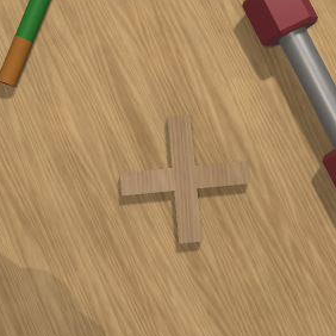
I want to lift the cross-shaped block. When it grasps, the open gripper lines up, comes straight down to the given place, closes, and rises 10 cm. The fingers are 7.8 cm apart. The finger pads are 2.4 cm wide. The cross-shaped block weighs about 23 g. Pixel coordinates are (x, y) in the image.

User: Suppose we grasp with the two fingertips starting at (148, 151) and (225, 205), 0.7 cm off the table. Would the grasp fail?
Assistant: No
